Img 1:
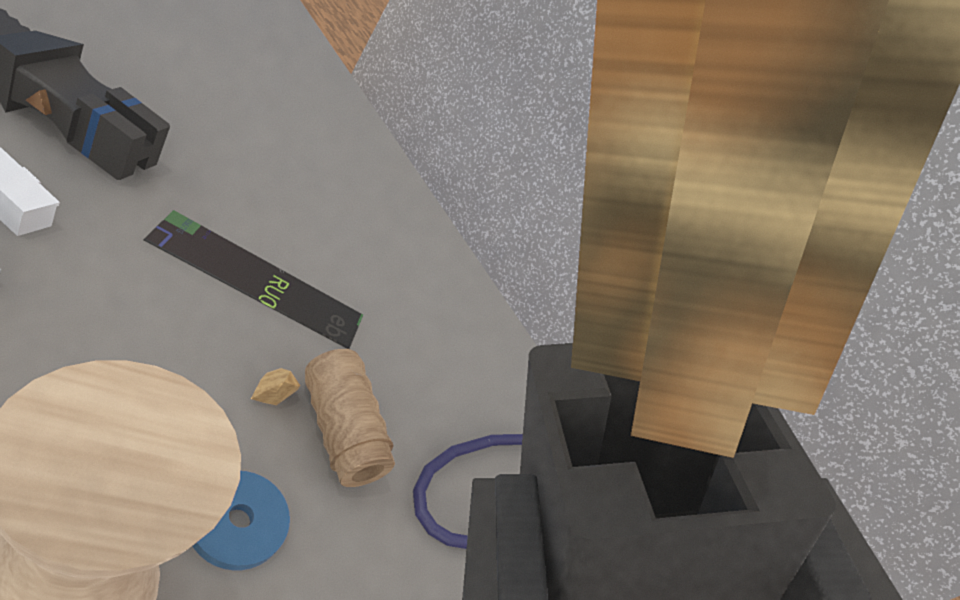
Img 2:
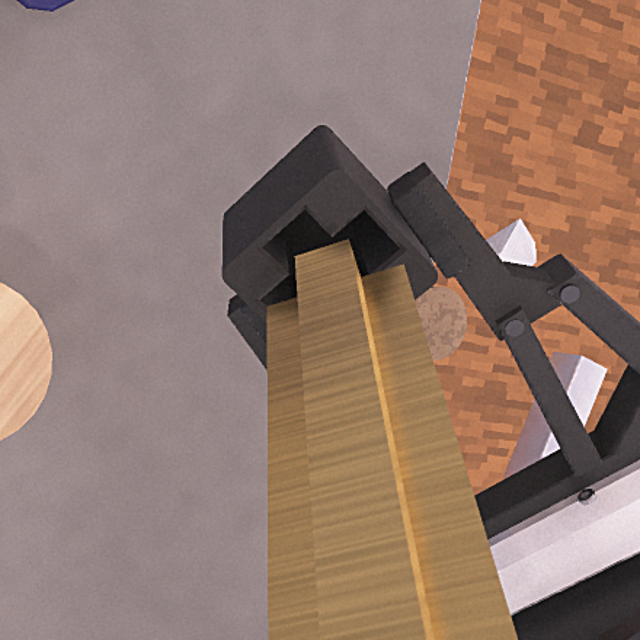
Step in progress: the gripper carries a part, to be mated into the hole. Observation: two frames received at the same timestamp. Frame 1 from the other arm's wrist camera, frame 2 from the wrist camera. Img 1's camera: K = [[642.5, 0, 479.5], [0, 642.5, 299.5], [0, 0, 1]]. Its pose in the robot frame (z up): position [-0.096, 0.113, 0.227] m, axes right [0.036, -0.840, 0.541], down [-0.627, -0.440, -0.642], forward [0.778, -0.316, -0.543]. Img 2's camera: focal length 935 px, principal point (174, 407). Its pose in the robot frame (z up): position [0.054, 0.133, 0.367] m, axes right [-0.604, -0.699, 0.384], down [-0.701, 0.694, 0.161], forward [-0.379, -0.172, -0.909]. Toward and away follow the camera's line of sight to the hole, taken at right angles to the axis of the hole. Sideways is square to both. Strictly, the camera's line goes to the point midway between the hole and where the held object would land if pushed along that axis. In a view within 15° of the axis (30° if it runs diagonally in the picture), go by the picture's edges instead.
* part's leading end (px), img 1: (688, 365)
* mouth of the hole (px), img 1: (664, 419)
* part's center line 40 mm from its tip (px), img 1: (755, 81)
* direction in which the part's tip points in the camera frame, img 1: [0.04, 0.77, 0.63]
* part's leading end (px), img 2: (341, 306)
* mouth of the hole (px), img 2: (329, 276)
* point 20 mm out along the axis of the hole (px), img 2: (337, 312)
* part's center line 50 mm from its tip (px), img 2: (360, 431)
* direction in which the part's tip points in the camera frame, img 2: [0.08, -0.54, 0.84]
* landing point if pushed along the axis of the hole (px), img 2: (335, 282)
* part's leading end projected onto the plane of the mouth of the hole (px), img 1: (669, 430)

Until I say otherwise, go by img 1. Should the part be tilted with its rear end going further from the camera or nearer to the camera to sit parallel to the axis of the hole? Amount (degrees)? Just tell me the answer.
further, 1 degree

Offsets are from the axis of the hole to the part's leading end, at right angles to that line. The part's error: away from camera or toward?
Toward the camera.

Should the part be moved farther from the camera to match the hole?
Yes

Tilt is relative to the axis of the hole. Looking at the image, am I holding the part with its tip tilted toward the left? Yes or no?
No

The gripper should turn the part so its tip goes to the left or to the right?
So the tip goes to the left.

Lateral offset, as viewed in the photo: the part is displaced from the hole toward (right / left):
Right

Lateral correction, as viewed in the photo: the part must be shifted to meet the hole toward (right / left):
Left

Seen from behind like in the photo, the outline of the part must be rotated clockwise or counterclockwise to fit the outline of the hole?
counterclockwise
